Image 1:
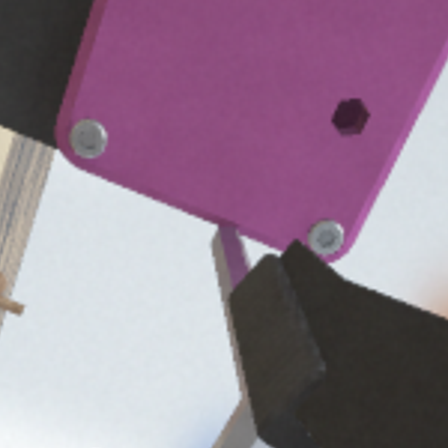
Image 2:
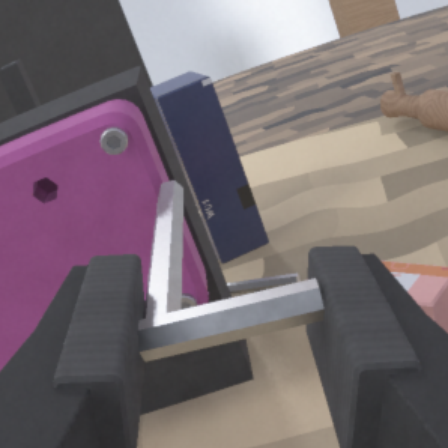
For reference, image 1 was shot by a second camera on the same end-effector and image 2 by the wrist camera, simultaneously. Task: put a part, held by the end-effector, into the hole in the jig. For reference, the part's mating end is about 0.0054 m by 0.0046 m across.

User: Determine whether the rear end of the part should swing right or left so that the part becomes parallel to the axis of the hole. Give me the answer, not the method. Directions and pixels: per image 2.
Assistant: Right
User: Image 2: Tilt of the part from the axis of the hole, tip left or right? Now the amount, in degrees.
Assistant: 2° right
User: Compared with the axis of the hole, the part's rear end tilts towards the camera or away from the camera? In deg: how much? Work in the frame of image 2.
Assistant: 1° towards
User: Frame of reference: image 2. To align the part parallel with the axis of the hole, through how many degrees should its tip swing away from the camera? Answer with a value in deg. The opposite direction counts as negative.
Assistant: -1
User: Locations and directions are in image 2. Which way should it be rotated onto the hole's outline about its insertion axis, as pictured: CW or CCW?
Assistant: CCW
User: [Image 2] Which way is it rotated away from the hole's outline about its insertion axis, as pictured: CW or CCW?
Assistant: CW
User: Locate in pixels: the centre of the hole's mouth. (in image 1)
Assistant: x=350, y=117
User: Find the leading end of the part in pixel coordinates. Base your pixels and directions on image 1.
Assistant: x=226, y=240
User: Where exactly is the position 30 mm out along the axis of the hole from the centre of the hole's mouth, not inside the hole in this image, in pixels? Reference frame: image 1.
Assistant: x=391, y=156
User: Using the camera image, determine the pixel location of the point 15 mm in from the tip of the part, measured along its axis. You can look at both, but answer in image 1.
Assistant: x=234, y=269
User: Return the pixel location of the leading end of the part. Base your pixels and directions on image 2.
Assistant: x=171, y=191
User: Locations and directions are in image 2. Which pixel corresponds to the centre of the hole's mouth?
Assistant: x=45, y=190
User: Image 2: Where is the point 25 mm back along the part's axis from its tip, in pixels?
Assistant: x=167, y=236
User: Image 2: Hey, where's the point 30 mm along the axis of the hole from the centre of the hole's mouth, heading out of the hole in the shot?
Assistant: x=17, y=249
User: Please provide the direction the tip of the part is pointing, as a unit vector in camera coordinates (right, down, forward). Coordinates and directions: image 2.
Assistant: [-0.02, -0.48, 0.87]
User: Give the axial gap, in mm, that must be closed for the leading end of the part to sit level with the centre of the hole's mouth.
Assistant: 0.2 mm
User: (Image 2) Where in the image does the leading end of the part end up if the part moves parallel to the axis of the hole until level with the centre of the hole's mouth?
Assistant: x=171, y=191
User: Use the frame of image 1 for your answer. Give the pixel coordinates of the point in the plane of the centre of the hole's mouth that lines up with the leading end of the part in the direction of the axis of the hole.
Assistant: x=226, y=240
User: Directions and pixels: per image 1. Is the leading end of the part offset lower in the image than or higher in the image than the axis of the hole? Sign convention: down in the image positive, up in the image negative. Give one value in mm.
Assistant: 18.7
